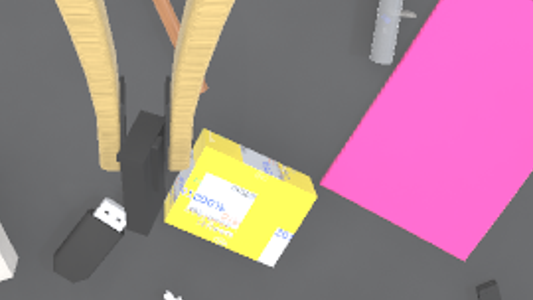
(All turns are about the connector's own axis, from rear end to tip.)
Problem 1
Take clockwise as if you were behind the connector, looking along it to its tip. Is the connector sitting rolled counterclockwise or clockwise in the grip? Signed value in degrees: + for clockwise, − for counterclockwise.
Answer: 22.4
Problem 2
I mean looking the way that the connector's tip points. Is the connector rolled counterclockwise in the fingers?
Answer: no
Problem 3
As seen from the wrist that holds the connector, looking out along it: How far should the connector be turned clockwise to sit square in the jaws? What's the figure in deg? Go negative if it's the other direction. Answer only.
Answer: -22.4
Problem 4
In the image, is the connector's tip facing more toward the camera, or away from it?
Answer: away
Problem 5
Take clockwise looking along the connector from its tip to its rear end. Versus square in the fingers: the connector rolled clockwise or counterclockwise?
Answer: counterclockwise
